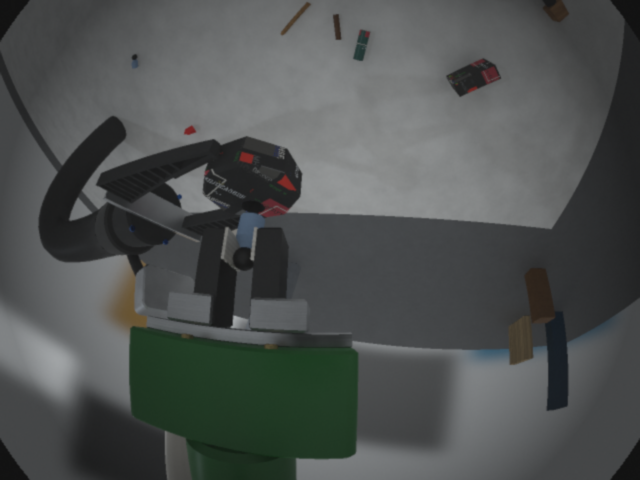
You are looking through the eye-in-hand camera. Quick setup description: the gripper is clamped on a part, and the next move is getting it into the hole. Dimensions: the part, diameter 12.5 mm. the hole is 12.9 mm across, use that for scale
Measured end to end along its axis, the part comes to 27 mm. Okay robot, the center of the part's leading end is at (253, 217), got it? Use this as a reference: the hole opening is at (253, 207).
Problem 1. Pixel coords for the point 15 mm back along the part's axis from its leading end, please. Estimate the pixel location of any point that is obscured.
(247, 246)
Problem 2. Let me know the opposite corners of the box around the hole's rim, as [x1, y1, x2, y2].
[241, 200, 265, 212]
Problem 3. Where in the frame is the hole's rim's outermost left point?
(241, 205)
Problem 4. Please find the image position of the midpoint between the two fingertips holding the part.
(248, 236)
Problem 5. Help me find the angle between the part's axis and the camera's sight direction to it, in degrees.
65.4°
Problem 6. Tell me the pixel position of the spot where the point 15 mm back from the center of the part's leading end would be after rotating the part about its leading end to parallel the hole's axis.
(248, 246)
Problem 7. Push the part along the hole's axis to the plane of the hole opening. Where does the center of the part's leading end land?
(255, 204)
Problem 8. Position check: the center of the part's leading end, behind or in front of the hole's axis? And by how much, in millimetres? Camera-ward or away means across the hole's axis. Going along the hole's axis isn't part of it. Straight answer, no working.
In front, 3.3 mm
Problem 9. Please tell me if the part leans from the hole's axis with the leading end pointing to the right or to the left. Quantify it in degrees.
Right, 3.4°
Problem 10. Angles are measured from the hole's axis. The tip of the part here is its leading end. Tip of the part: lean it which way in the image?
Left
